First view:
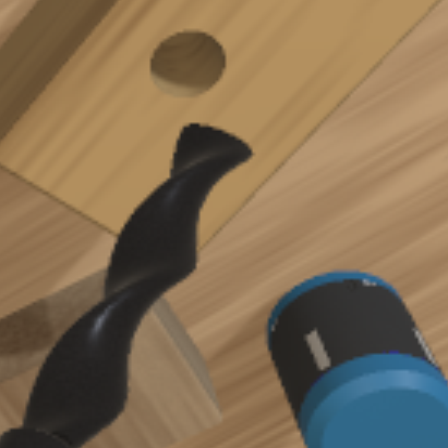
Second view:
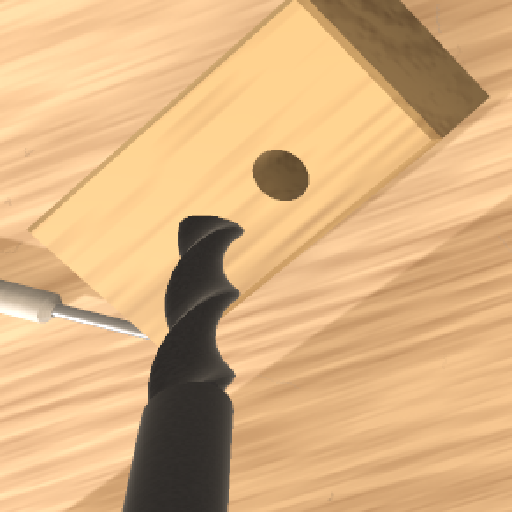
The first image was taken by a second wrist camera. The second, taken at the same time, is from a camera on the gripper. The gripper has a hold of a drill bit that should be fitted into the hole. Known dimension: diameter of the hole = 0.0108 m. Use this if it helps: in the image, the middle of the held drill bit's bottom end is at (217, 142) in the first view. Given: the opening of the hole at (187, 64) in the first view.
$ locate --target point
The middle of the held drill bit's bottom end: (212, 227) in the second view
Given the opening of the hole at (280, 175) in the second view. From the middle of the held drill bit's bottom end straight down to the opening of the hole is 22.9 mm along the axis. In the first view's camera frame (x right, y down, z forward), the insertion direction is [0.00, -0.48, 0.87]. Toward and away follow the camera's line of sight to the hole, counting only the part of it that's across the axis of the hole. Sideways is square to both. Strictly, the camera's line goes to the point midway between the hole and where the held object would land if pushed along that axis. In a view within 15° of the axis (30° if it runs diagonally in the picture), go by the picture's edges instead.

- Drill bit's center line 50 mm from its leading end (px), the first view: (73, 403)
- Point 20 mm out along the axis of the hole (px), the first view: (216, 132)
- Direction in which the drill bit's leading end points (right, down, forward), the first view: [0.47, -0.53, 0.71]
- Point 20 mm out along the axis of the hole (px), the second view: (218, 218)
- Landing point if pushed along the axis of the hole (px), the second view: (283, 177)
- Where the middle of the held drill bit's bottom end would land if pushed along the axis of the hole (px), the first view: (183, 63)

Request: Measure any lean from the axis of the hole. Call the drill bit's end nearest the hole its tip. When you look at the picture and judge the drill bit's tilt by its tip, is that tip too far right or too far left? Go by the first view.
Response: The tip is too far right.

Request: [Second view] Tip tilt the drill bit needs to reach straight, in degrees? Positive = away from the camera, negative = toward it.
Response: -23.9°

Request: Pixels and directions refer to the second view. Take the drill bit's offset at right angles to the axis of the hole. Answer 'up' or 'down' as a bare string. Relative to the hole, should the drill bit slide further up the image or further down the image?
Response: up

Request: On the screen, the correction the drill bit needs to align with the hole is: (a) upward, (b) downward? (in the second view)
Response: (a) upward
